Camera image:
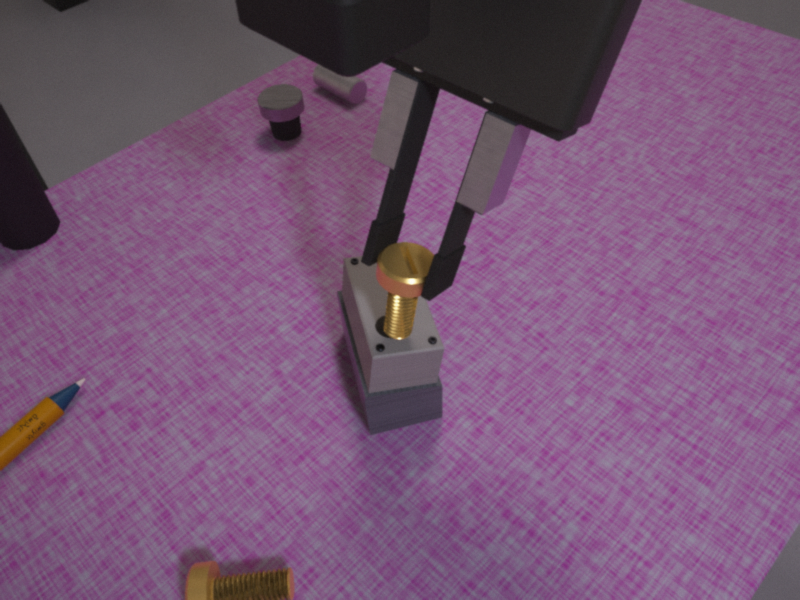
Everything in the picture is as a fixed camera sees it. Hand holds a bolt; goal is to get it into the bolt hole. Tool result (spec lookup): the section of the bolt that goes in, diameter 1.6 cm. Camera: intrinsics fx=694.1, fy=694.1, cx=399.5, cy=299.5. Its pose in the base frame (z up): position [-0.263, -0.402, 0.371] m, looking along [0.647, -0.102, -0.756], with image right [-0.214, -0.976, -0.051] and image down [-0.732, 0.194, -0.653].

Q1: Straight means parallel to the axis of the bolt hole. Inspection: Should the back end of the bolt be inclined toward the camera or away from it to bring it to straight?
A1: The back end should be inclined 3° toward the camera.
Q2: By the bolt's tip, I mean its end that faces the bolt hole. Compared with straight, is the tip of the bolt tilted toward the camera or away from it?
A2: The tip is tilted 3° toward the camera.
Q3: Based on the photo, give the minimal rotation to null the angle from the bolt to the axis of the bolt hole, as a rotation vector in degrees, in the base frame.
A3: [-1, -2, 0]
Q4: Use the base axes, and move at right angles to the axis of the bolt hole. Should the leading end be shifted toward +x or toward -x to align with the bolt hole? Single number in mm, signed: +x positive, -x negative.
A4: 8.3
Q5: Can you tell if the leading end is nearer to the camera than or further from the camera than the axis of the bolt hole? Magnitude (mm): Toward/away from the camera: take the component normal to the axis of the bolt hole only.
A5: nearer, 7.4 mm
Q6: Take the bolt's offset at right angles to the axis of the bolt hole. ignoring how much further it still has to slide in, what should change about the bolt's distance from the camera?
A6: make it farther
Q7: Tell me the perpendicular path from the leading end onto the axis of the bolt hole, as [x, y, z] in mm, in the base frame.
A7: [8.3, 1.6, 0.2]
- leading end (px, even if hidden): [397, 329]
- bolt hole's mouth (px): [390, 326]
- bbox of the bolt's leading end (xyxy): [384, 319, 410, 339]
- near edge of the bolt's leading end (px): [396, 339]
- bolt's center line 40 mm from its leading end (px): [406, 274]
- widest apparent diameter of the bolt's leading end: 27 px
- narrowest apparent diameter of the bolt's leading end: 19 px
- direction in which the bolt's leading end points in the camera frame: [-0.11, 0.71, 0.70]
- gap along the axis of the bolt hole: 7.0 mm
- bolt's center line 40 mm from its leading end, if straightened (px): [405, 277]
